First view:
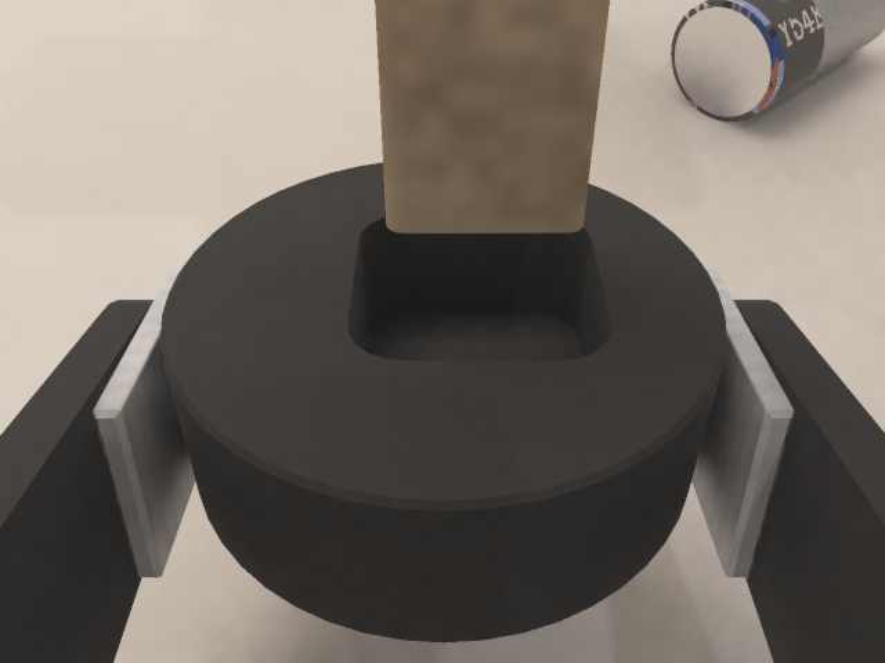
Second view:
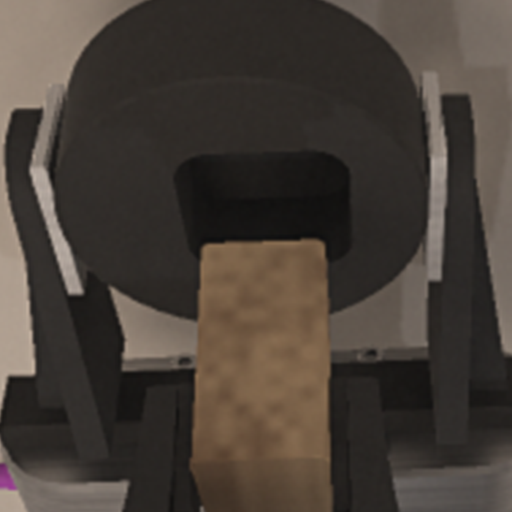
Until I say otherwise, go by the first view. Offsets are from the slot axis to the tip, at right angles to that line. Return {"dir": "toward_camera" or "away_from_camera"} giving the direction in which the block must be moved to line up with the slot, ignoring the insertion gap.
{"dir": "away_from_camera"}

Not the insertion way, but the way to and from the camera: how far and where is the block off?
1 mm too close to the camera
